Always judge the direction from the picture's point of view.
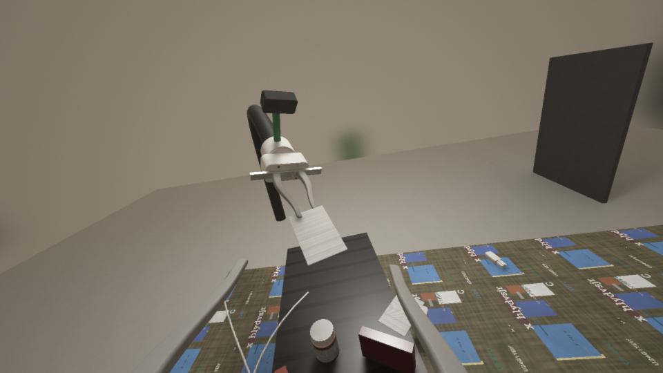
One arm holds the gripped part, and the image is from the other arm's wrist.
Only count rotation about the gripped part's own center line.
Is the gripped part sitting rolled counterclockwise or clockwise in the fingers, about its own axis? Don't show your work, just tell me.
Counterclockwise
